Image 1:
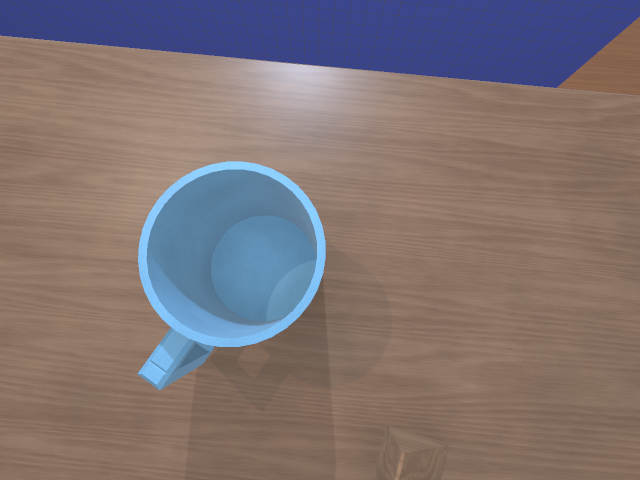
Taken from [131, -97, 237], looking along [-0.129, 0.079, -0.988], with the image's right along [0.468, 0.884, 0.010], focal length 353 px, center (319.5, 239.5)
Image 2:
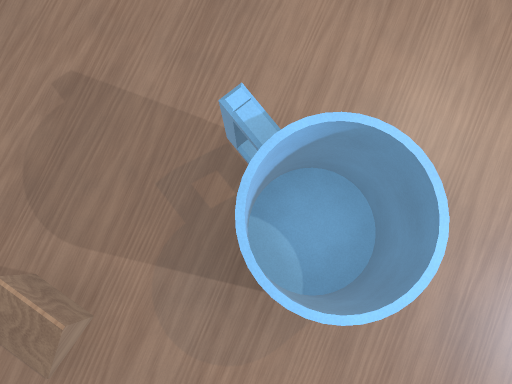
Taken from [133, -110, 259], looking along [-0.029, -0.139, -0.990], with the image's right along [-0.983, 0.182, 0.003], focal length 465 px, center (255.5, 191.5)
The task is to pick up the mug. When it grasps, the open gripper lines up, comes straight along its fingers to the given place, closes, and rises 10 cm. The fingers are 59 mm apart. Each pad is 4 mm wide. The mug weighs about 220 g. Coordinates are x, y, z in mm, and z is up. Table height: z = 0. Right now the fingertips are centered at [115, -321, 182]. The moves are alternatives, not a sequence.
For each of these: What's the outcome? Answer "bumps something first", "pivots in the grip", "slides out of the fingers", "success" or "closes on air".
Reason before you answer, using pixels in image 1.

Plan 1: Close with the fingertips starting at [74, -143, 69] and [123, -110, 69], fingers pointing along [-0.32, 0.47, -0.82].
Open fingertips: [177, 234] and [284, 292]
Their height above the table: 69 mm
Way in: a finger hits the mug at [259, 334].
Answer: bumps something first

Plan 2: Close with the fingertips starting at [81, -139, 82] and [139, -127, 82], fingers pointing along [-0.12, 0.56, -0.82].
Open fingertips: [181, 239] and [264, 344]
Their height above the table: 82 mm
Way in: a finger hits the mug at [148, 242].
Answer: bumps something first

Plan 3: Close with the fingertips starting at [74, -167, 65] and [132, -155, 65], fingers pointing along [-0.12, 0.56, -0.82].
Open fingertips: [134, 259] and [207, 355]
Their height above the table: 65 mm
Way in: clear.
The fingers overlap it by 21 mm from their tips.
Width at the pads: 11 mm
Once gripped, the pads press on it head-on.
Weight: about 220 g
Center of mass: [248, 271]
The pads can hold that.
Answer: success

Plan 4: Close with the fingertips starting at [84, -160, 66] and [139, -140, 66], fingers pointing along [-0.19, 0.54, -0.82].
Open fingertips: [155, 268] and [242, 354]
Their height above the table: 66 mm
Way in: clear.
The fingers overlap it by 19 mm from their tips.
Width at the pads: 27 mm
Once gripped, the pads press on it head-on.
Weight: about 220 g
Center of mass: [248, 271]
The pads can hold that.
Answer: success

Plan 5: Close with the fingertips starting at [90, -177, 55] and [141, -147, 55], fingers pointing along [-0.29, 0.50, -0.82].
Open fingertips: [140, 295] and [236, 359]
Their height above the table: 55 mm
Way in: clear.
The fingers overlap it by 32 mm from their tips.
Width at the pads: 12 mm
Once gripped, the pads press on it head-on.
Weight: about 220 g
Center of mass: [248, 271]
The pads can hold that.
Answer: success
